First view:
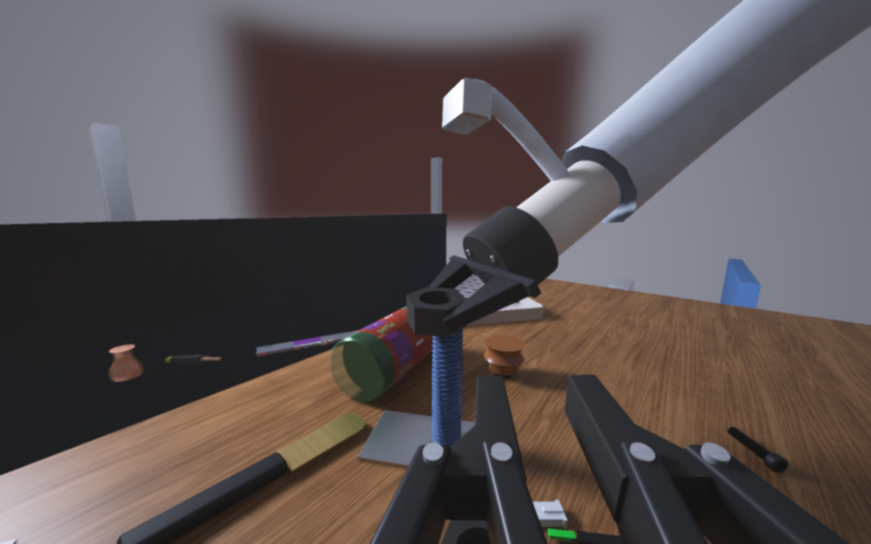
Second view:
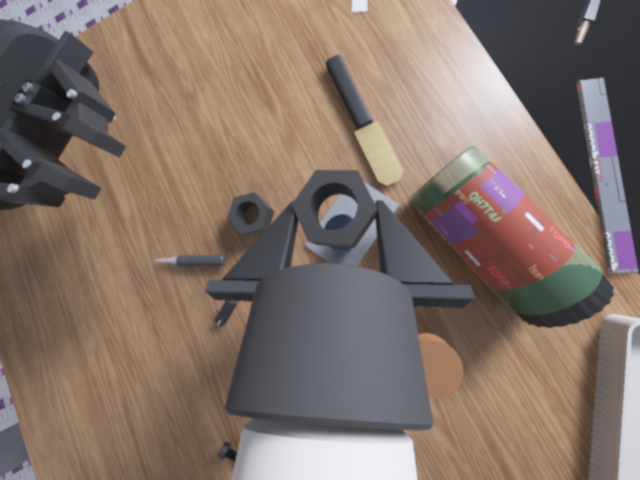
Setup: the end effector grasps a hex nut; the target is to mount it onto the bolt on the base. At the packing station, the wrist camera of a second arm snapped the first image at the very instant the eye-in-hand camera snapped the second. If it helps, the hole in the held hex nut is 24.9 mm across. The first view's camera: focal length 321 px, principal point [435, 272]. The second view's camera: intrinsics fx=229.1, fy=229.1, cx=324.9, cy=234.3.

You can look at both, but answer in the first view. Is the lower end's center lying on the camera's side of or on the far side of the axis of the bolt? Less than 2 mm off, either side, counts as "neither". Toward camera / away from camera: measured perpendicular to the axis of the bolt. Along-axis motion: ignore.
camera's side

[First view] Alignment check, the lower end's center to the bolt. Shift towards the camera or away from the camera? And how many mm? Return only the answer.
5.8 mm away

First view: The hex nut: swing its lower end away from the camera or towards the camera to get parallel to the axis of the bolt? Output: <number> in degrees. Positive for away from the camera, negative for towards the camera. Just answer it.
-7

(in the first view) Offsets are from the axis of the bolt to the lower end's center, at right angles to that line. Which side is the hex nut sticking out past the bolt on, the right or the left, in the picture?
left

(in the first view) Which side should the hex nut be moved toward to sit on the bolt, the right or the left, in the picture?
right
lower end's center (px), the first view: [436, 323]
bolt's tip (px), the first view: [447, 327]
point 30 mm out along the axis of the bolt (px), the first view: [448, 288]
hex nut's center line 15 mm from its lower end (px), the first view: [436, 304]
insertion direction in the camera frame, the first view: [0.00, 0.98, 0.20]
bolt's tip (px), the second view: [342, 232]
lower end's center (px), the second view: [338, 214]
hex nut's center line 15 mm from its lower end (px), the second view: [334, 208]
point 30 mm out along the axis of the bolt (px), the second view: [340, 226]
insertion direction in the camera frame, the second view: [0.10, 0.08, 0.99]
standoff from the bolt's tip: 5.4 mm
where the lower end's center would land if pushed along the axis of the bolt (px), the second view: [339, 216]
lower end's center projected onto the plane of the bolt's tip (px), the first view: [436, 330]
